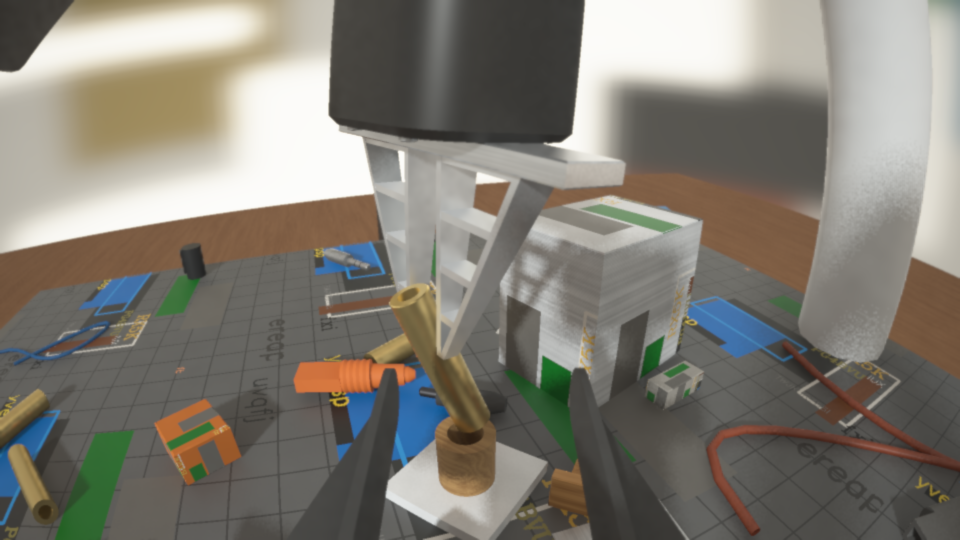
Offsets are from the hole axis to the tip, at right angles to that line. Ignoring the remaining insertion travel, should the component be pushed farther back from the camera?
No.
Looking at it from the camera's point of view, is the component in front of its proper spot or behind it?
behind
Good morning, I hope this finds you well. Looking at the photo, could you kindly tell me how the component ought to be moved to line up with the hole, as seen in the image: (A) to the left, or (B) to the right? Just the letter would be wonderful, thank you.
A
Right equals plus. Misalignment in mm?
3.0 mm
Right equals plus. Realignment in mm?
-3.0 mm
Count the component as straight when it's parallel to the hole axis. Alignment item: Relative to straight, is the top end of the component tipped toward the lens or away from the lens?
The top end is tipped 2° toward the lens.
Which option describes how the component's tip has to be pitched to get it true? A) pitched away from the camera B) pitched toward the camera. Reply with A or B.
B
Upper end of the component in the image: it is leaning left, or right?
left
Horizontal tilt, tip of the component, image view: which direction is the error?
Right
